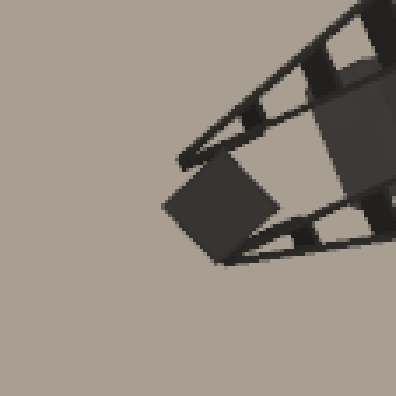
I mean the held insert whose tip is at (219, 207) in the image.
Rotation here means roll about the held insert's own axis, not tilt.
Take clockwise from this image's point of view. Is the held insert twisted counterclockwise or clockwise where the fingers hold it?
counterclockwise
